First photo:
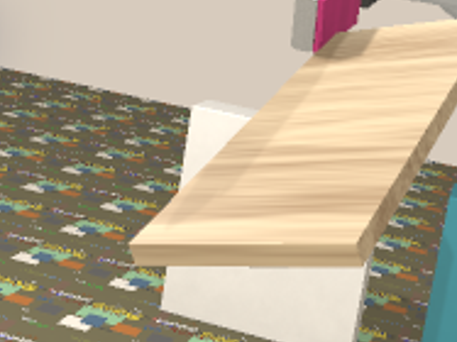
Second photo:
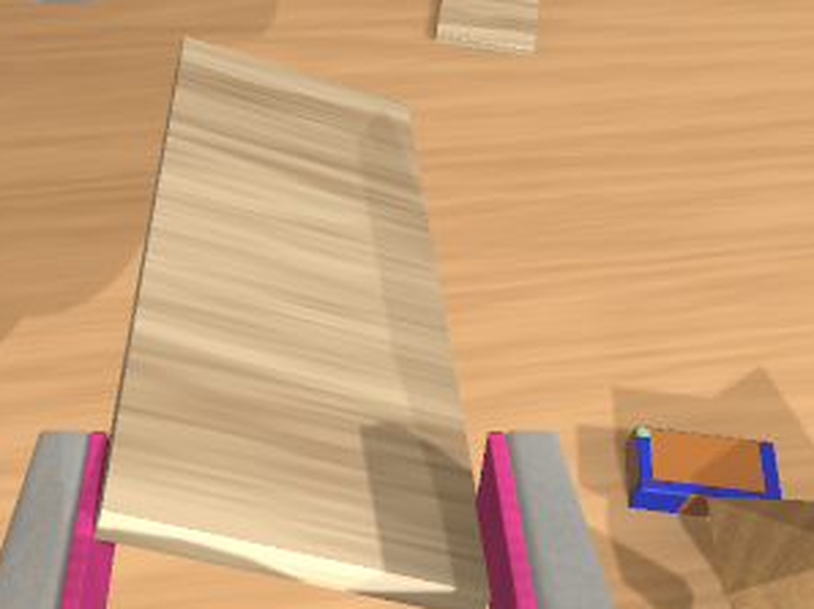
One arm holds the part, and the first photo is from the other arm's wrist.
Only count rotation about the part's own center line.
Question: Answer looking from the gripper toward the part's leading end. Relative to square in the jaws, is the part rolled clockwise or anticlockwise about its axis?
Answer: Clockwise

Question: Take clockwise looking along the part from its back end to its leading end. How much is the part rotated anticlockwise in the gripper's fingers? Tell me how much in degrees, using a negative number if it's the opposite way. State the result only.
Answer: -19

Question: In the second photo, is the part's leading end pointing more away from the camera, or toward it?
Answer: Away

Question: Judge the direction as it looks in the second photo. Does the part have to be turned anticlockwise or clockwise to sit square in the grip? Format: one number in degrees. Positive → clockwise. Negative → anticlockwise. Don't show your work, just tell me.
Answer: -19
